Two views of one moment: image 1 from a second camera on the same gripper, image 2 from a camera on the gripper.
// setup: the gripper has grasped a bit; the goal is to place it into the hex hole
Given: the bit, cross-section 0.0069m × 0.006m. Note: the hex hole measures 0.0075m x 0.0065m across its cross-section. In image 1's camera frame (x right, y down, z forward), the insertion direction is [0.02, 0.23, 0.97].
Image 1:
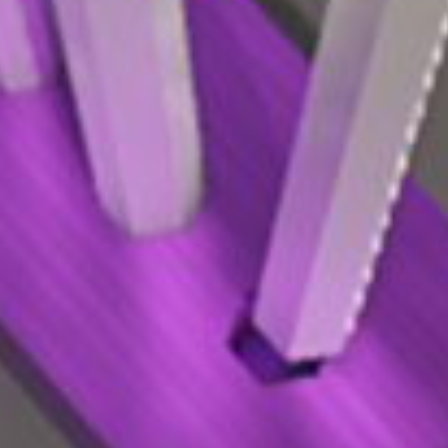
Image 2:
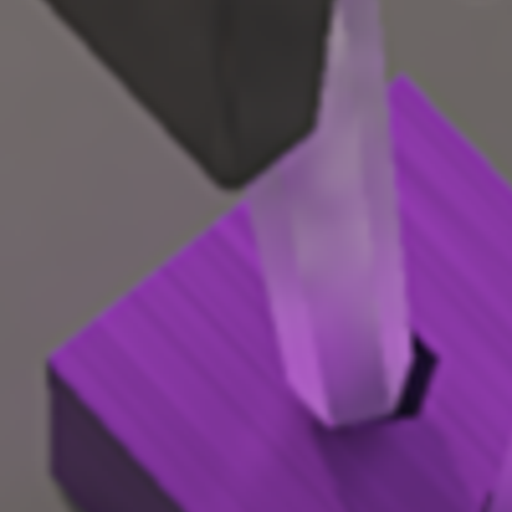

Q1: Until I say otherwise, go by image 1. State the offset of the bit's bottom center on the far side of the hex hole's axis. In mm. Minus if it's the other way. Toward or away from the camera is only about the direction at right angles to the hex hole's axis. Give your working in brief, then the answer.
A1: Image 1: bottom at [304, 316], hex hole at [281, 335]
Image 2: bottom at [350, 371], hex hole at [375, 369]
Let g be the gap along the axis, d the offset away from image 1's camera, and s the offset to the right in image 1
s ≈ 1.6 mm
In image 1 it looks 1.1 mm out along the axis: 0.3 g + 0.95 d - 0.01 s = 1.1
In image 2 it looks -0.4 mm out along the axis: 0.39 g - 0.89 d - 0.25 s = -0.4
Solving: g = 1.6 mm, d = 0.7 mm
Final answer: 0.7
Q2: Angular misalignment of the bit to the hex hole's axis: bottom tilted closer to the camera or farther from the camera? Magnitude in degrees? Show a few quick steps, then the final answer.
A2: If it were straight, the bit would be seen about 18° from end-on
It's seen about 25° from end-on
Its rear end leans 25 - 18 = 7° farther from the camera, so its bottom points closer to the camera
Final answer: 7° closer
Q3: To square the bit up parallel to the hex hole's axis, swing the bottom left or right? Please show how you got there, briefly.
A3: Bottom at [304, 316]
30 mm back along its center line: [367, 92]
If it were straight, that would be at [299, 147]
The difference has a component of 70.7 px right
At about 18.3 px/mm, that's 70.7 / 18.3 = 3.9 mm
Its rear end leans asin(3.9 / 30) = 7° that way, so its bottom points left
Final answer: right
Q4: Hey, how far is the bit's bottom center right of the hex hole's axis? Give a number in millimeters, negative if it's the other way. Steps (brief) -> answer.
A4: Bottom at [304, 316], hex hole at [281, 335]
Gap along the axis ≈ 1.6 mm
Pushed straight in, it lands at [305, 324]
Its miss has a component of 24.2 px right
Scale that way ≈ 15.31 px/mm
Offset = 24.2 / 15.31 = 1.6 mm
Final answer: 1.6
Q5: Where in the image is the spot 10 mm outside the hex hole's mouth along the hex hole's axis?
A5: [278, 286]
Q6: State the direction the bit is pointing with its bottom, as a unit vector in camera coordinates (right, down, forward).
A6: [-0.10, 0.33, 0.94]
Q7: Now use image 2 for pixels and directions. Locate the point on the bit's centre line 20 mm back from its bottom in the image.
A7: [332, 262]
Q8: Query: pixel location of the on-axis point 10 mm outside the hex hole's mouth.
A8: [391, 298]
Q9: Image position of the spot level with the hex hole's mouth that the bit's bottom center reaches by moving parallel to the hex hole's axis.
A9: [347, 382]
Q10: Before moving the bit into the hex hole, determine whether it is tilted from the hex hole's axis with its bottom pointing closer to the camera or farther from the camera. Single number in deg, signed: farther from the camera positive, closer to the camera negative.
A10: 8
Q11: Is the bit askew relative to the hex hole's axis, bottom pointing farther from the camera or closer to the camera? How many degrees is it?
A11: 8° farther
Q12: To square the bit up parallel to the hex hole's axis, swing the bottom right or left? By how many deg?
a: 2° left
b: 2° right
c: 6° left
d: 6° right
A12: c
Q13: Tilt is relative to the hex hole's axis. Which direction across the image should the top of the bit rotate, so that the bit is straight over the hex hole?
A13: Right
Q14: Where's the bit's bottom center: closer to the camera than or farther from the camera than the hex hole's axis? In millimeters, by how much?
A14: 1.1 mm closer
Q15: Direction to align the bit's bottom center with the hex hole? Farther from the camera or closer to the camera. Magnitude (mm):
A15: 1.1 mm farther
